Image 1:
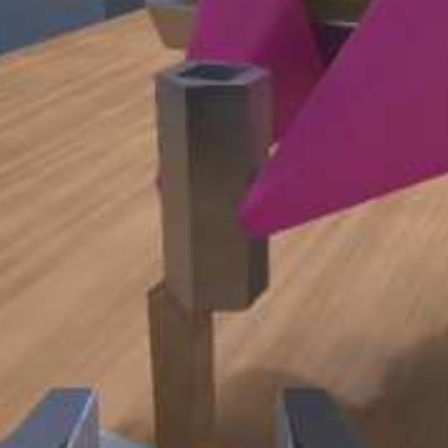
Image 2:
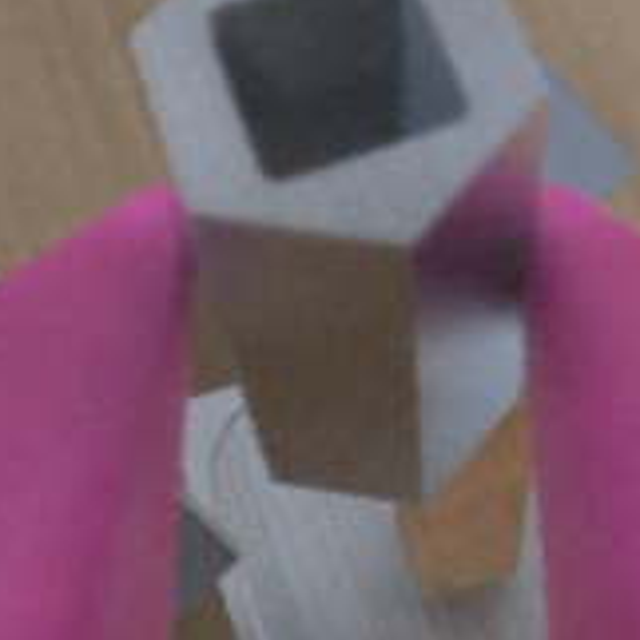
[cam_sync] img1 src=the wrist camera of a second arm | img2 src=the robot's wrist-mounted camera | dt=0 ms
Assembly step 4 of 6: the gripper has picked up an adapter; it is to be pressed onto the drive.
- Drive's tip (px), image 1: (179, 288)
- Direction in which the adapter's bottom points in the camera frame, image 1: [0.01, 0.89, 0.46]
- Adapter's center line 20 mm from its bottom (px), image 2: (356, 253)
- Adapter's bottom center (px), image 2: (371, 376)
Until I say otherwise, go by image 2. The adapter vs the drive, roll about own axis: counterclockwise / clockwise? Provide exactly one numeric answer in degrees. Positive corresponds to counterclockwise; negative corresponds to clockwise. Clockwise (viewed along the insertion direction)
1
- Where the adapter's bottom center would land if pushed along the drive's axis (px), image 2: (371, 377)
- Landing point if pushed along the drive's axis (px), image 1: (217, 291)
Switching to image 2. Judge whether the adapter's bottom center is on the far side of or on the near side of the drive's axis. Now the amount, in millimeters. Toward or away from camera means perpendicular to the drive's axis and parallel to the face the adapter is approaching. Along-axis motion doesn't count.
4 mm to the near side
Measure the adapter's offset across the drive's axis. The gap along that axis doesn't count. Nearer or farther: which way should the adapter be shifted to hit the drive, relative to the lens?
Farther
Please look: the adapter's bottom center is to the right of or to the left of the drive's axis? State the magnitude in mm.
6 mm left
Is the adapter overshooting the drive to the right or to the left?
left
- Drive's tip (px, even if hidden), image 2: (459, 317)
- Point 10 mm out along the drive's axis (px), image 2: (459, 256)
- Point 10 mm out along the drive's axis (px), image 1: (177, 240)
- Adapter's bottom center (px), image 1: (217, 290)
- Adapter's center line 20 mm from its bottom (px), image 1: (215, 191)
